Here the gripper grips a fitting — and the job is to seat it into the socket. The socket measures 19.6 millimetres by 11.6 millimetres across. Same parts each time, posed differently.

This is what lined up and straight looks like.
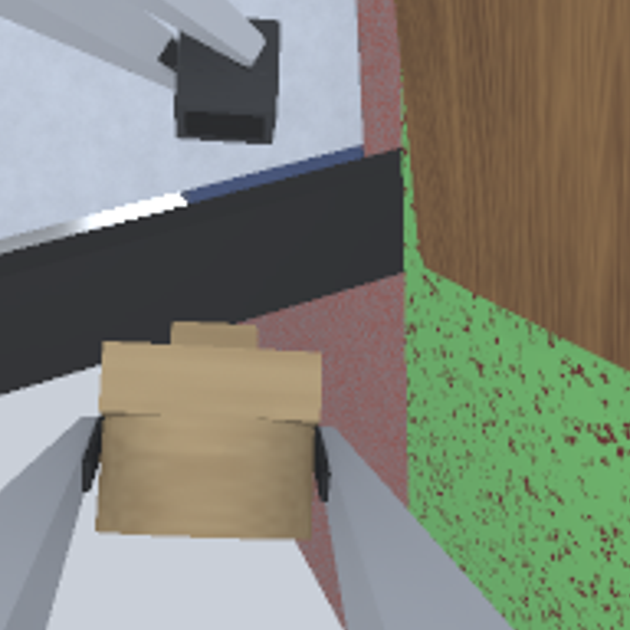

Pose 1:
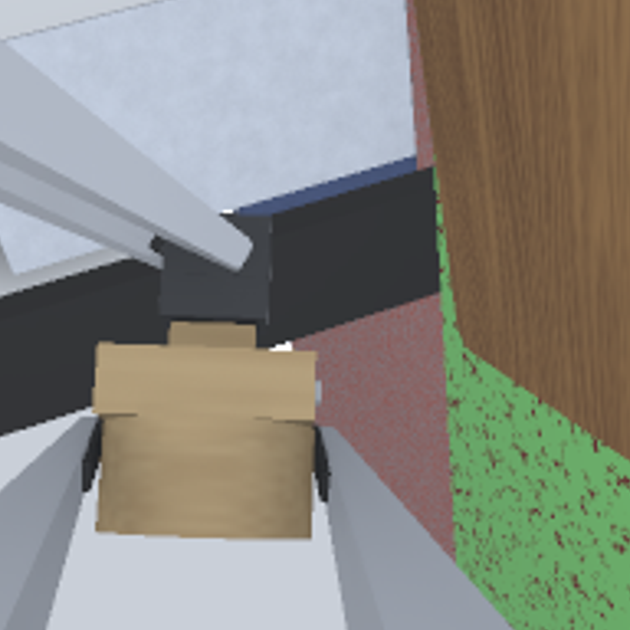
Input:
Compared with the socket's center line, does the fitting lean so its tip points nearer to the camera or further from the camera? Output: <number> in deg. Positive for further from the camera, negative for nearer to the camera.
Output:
0
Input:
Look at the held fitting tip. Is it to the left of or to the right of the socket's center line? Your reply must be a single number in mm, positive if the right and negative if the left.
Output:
0
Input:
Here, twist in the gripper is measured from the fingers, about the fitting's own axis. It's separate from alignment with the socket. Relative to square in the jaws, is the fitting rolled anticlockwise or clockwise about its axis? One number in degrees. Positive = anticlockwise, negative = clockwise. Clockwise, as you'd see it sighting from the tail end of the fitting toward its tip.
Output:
4
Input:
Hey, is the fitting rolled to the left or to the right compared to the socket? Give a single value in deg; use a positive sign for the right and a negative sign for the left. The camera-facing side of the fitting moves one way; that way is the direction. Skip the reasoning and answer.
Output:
0
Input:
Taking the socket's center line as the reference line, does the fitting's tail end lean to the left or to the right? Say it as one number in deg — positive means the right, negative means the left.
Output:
0
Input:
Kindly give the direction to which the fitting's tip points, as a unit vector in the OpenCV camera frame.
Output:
[0.04, -0.98, 0.19]

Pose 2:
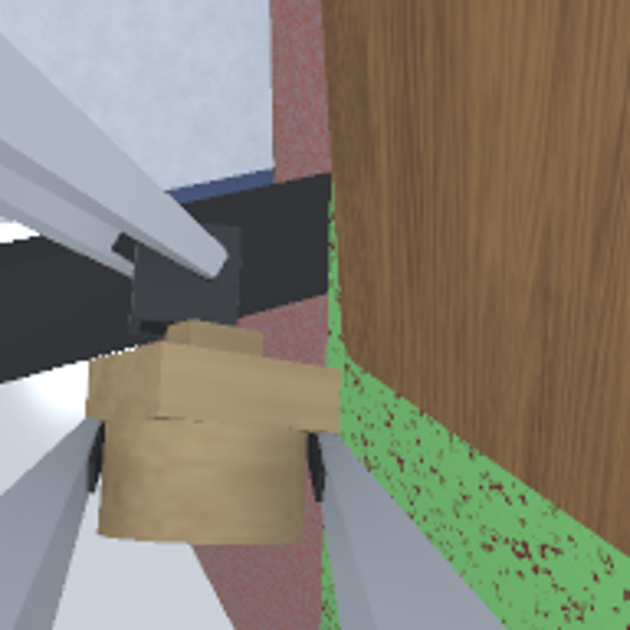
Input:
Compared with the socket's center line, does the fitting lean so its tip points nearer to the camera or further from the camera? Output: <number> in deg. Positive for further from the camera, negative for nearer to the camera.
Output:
-4
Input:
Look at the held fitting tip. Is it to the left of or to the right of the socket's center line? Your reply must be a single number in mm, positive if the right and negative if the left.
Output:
8
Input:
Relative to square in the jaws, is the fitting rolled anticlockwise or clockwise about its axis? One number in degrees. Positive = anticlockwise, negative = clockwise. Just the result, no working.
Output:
-31
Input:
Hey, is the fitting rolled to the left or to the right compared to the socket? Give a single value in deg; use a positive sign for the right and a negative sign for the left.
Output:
23
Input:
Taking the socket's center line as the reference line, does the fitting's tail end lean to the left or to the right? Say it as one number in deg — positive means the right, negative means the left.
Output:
0
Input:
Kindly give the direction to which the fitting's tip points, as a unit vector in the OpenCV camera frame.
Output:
[0.05, -0.99, 0.14]

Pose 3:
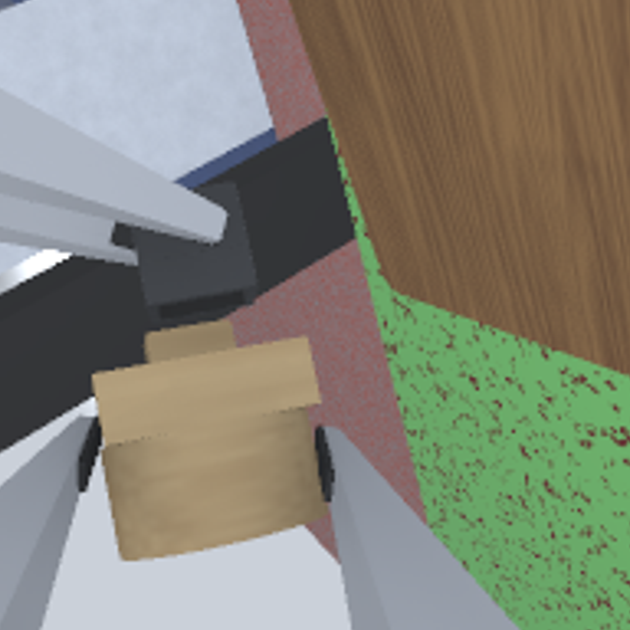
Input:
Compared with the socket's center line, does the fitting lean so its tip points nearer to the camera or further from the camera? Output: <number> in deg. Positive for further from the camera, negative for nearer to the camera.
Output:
-5
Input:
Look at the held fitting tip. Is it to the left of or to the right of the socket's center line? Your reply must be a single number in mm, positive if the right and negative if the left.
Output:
-5
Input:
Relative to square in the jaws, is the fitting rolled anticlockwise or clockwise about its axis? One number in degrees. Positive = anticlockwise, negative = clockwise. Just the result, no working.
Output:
-8
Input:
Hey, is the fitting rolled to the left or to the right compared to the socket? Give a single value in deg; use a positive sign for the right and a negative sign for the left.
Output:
7
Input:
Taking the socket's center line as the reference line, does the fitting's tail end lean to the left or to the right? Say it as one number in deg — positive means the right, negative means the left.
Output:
0
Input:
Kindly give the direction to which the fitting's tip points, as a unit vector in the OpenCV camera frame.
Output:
[-0.20, -0.98, 0.08]

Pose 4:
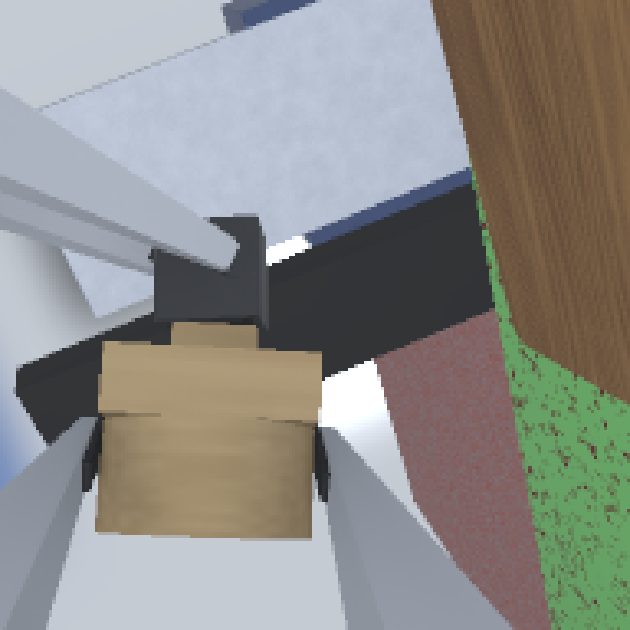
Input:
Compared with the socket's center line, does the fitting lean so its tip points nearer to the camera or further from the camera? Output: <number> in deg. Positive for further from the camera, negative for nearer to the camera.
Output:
-2
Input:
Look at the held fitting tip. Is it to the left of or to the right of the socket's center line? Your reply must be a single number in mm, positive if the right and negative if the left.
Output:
0
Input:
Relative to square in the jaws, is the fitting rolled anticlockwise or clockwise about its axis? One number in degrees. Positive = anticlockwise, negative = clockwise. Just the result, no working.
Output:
0
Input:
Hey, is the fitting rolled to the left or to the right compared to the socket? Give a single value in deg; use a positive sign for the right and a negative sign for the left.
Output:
12
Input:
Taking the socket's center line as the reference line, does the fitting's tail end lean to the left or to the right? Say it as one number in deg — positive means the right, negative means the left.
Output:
-3
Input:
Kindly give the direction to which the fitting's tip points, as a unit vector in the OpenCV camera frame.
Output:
[0.04, -0.98, 0.19]

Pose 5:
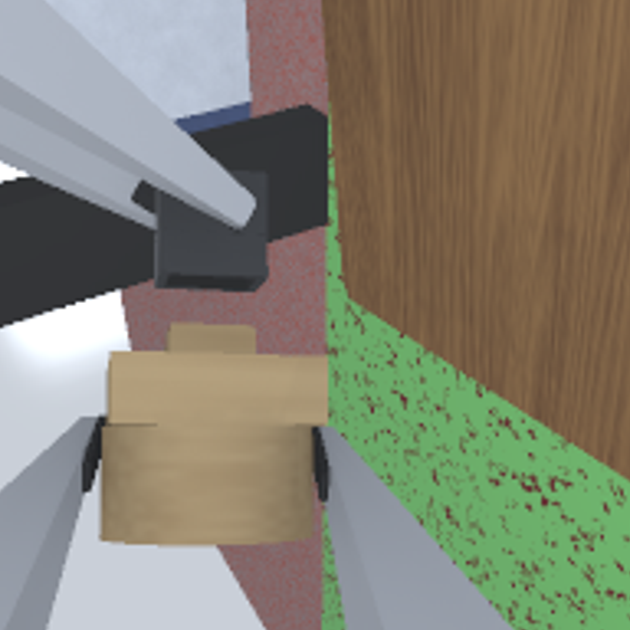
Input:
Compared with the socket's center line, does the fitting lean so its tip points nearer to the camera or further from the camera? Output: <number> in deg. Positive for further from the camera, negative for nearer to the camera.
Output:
0
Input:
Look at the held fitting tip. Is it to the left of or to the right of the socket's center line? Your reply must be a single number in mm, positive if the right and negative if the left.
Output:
0
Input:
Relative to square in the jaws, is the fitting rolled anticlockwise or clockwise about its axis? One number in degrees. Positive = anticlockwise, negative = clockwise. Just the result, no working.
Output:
-9
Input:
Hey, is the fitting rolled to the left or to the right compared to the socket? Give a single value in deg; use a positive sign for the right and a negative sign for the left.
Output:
0
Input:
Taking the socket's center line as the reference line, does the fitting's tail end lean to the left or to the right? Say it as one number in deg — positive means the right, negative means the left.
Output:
0
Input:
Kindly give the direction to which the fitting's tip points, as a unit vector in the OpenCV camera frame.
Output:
[0.00, -0.99, 0.12]
